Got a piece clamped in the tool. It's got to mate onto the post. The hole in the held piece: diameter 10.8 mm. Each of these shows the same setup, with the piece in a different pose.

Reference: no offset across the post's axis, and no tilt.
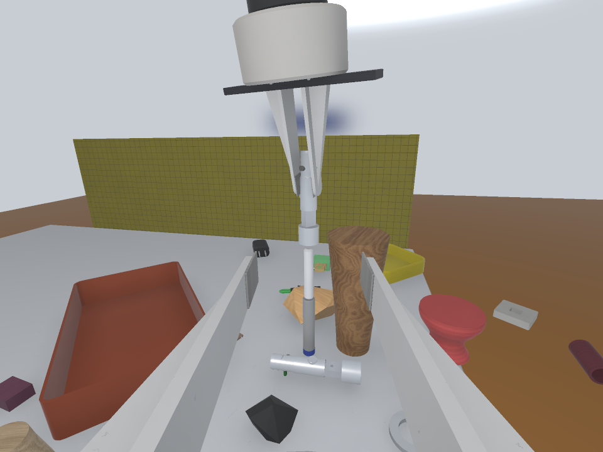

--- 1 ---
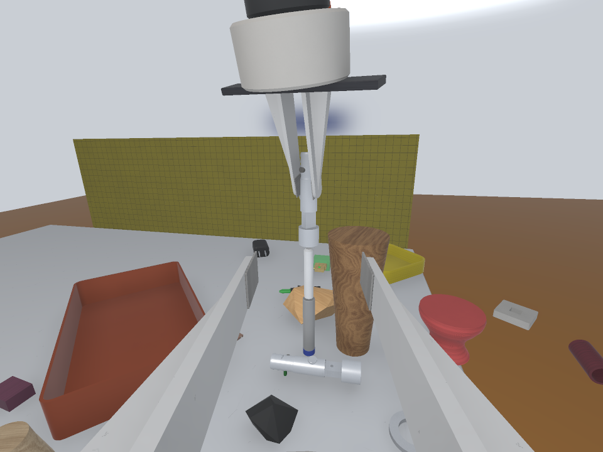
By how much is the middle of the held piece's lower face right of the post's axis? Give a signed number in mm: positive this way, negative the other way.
0
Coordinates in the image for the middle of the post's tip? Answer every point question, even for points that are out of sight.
(308, 248)
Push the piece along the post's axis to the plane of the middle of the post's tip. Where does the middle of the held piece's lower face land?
(308, 248)
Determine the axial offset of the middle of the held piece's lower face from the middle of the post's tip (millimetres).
5 mm

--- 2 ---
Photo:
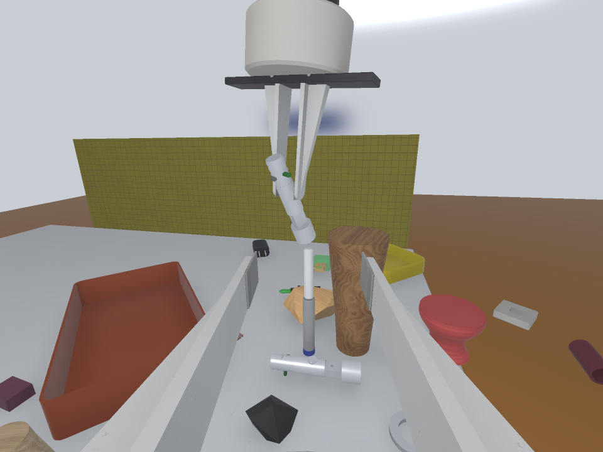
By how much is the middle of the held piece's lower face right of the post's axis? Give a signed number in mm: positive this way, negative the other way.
-2
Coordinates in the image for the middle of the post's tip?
(308, 248)
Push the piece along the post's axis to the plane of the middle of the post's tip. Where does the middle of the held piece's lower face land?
(306, 247)
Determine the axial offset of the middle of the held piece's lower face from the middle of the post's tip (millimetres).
11 mm

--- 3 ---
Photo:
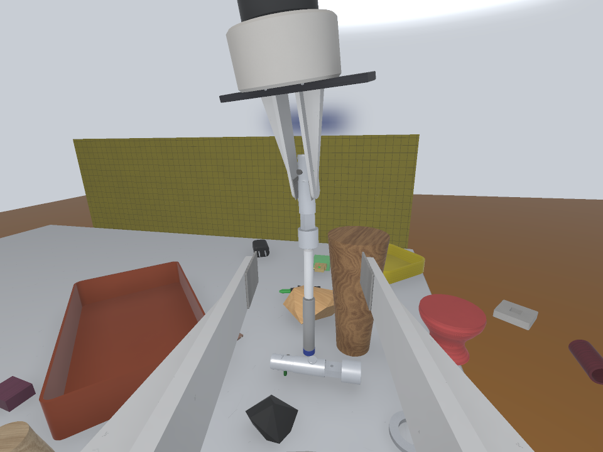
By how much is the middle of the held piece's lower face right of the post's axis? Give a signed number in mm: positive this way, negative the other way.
0
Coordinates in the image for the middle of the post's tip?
(308, 248)
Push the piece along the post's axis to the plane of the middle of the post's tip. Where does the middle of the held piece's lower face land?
(308, 248)
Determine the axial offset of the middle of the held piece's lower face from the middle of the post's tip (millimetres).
3 mm

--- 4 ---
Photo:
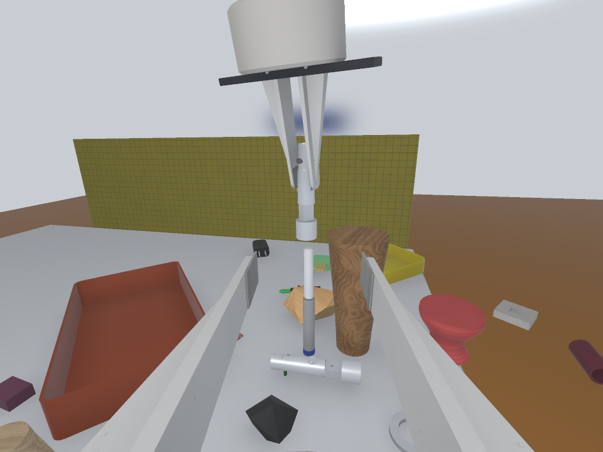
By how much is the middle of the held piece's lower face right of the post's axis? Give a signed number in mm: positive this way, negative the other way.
-2
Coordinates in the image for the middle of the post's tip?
(308, 248)
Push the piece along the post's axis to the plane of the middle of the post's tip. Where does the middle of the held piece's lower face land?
(306, 249)
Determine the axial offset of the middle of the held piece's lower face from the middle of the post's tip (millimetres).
13 mm

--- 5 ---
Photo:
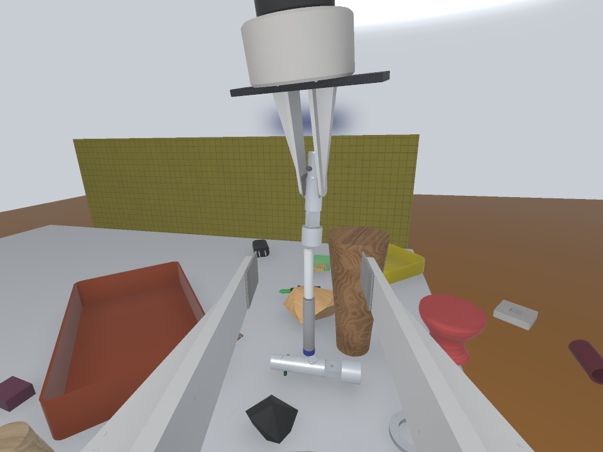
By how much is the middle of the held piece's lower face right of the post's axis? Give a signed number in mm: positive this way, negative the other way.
3
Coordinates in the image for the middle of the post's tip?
(308, 248)
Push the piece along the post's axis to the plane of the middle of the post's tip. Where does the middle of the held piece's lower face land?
(311, 248)
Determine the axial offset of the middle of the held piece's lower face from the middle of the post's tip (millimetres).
5 mm

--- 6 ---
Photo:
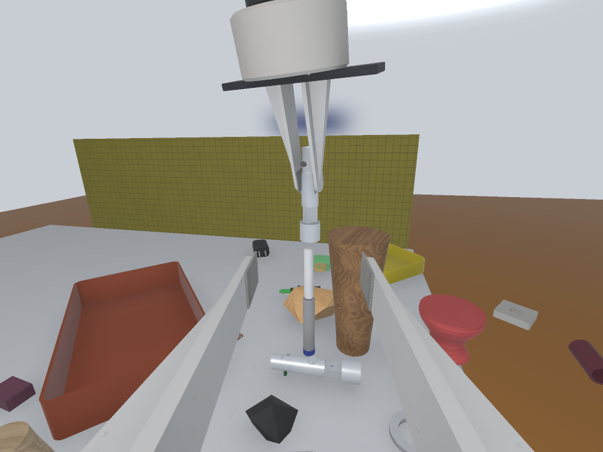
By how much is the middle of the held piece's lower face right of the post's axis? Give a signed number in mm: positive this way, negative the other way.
1
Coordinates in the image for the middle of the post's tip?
(308, 248)
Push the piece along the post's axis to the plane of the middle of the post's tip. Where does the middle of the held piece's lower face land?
(310, 248)
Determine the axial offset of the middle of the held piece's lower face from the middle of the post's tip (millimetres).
10 mm

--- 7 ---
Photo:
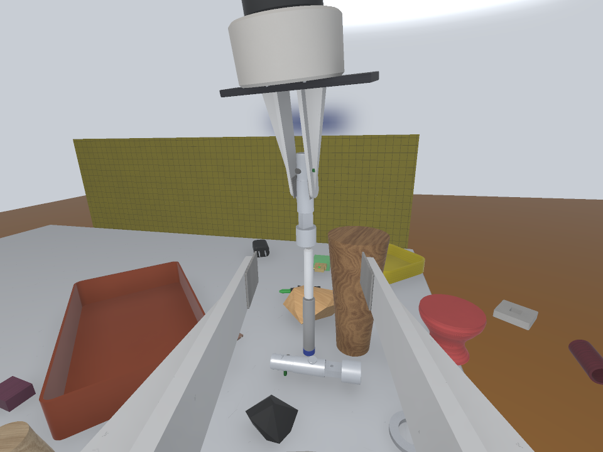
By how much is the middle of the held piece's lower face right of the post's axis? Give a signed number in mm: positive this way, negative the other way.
-3
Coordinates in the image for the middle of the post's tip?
(308, 248)
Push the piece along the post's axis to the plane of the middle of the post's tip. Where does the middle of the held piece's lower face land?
(306, 247)
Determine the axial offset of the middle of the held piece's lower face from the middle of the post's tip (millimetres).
5 mm
